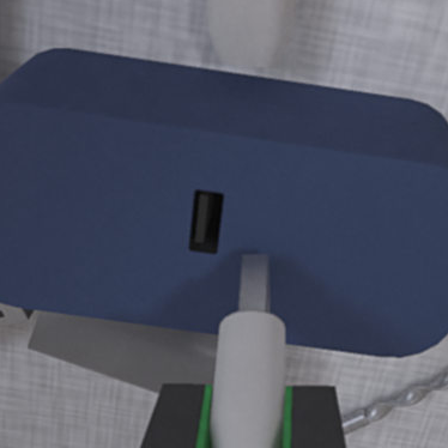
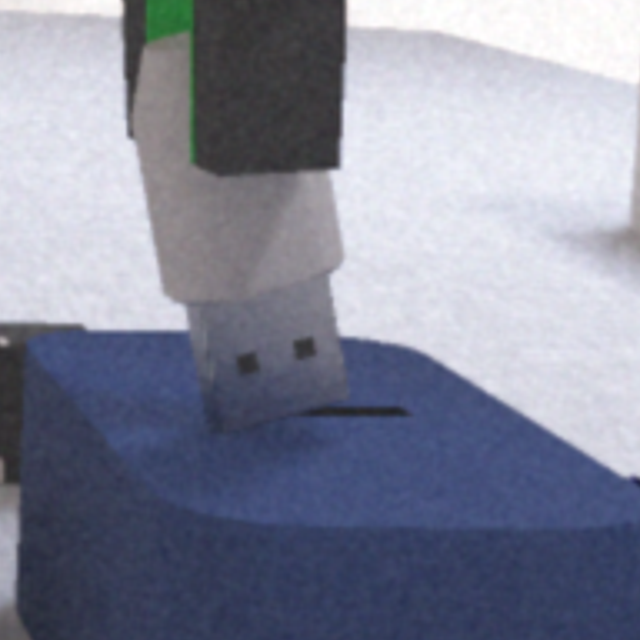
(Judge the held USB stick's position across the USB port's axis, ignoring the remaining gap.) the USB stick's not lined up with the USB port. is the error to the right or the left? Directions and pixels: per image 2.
to the left

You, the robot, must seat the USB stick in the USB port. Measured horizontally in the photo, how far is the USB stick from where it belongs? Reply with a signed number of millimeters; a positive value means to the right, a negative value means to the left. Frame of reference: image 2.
-5.6 mm

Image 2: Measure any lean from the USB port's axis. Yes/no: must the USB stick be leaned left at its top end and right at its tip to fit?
no

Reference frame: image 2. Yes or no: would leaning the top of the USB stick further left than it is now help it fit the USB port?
no

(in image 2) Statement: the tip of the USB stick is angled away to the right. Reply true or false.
true

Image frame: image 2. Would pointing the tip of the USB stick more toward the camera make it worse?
No

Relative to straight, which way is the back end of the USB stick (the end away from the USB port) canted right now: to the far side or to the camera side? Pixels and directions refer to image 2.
Camera side

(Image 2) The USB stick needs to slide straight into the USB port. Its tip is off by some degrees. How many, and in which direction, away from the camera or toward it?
8 degrees, away from the camera.

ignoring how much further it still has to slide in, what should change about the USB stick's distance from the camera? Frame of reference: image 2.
make it farther

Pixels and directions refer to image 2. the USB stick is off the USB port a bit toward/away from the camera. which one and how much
toward, 11.6 mm
